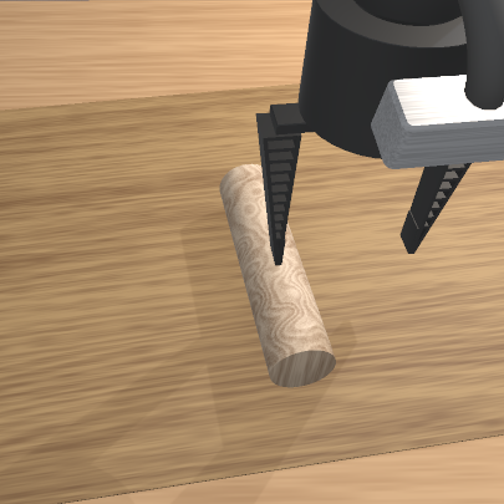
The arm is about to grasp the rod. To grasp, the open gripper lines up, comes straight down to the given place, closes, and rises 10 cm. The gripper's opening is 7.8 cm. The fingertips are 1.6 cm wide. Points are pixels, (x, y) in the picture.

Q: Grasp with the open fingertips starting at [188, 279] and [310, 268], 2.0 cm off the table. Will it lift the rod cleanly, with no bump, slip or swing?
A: Yes
